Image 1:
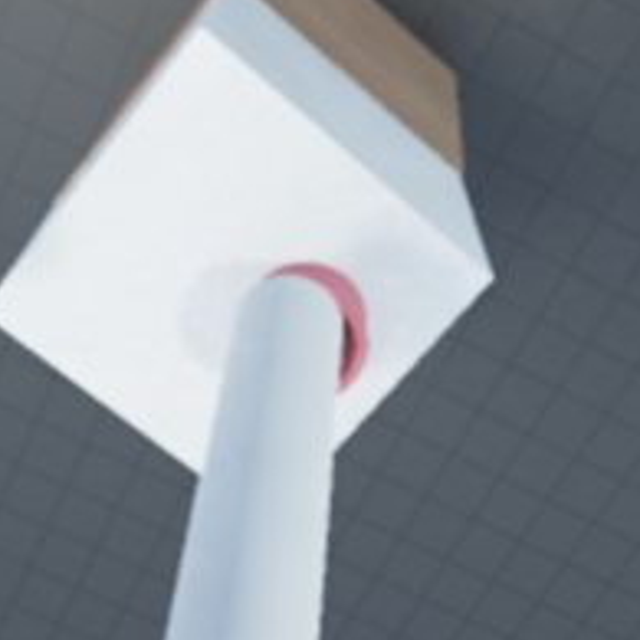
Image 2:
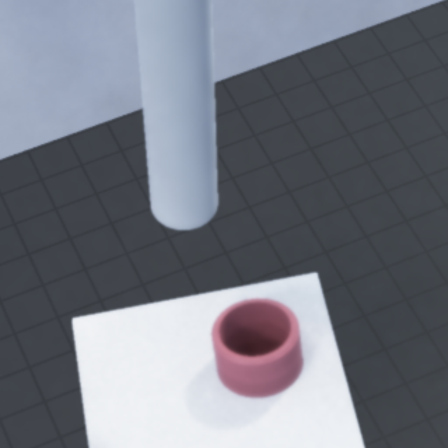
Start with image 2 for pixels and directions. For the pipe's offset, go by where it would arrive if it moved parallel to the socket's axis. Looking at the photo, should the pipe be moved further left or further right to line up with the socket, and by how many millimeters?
Further right, 7 mm
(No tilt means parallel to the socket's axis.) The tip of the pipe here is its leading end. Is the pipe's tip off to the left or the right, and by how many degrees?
The left, 4°
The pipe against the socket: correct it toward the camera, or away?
toward the camera
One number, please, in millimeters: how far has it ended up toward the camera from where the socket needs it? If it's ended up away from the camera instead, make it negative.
-6 mm
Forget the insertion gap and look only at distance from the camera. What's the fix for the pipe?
Move it toward the camera.
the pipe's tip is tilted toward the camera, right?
no
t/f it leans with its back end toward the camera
true
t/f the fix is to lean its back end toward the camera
false
